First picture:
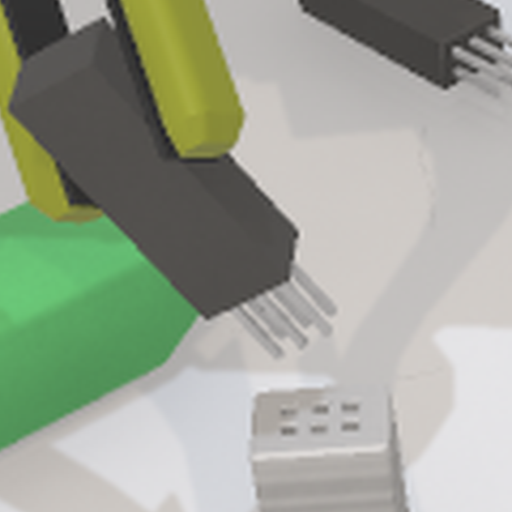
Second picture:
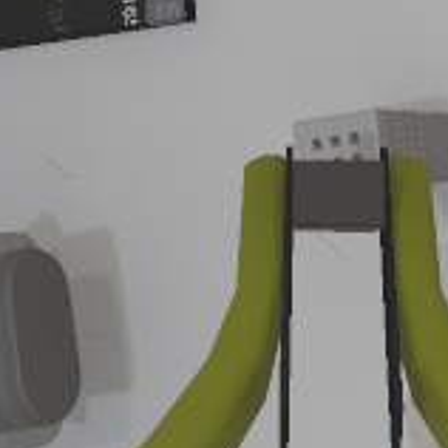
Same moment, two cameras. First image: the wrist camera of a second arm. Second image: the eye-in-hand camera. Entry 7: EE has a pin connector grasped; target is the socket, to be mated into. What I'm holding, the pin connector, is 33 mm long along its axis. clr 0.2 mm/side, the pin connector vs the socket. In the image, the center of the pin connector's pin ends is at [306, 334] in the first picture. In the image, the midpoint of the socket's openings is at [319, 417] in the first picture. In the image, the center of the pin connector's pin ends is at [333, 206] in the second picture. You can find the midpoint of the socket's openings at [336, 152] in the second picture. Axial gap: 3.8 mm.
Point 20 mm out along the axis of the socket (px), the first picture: [286, 217]
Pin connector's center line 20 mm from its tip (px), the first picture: [156, 172]
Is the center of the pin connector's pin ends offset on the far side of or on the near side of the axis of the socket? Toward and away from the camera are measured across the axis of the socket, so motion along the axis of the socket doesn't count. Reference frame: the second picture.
Near side
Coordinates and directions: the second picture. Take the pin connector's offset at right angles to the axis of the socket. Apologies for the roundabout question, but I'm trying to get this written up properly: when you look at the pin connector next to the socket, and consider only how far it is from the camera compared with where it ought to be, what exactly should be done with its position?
Move it farther from the camera
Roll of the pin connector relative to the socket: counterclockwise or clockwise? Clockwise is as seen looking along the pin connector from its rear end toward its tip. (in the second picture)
Clockwise
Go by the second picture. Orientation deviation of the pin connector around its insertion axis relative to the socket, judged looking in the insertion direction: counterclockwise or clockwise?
clockwise
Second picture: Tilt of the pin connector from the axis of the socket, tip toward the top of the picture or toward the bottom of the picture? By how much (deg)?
Down, 3°
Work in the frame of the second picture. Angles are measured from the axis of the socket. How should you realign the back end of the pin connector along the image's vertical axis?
Tilt it down
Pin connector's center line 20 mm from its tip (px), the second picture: [336, 198]
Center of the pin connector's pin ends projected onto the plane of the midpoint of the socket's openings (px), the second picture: [348, 204]
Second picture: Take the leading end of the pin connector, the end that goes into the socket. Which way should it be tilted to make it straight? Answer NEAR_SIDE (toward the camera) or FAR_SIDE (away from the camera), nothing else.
NEAR_SIDE
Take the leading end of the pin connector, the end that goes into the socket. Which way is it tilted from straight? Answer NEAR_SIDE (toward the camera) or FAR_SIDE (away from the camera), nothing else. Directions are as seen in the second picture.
FAR_SIDE
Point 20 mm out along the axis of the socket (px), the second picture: [247, 153]
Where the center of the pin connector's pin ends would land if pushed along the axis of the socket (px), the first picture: [312, 370]
